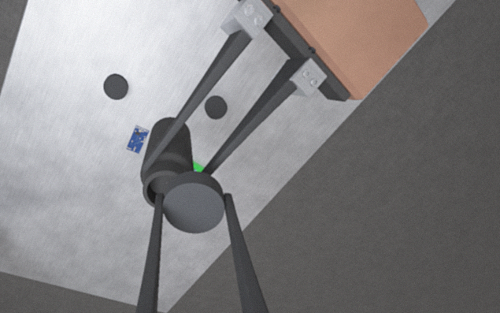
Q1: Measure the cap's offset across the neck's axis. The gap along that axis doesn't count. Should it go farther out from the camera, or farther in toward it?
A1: Farther out from the camera, 4.9 mm.
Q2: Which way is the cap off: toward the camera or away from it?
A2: Toward the camera, 4.9 mm.
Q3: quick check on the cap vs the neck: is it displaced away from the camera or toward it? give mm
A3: toward the camera, 4.9 mm
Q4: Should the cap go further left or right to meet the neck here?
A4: left
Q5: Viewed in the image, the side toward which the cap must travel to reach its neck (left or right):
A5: Left
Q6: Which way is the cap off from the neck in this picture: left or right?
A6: right
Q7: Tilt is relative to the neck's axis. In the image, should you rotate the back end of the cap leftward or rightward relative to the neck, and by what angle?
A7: Rightward, 6°
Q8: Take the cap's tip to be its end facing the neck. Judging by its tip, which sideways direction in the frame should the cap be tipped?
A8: Left
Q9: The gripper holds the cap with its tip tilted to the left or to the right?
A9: The tip is tilted to the right.
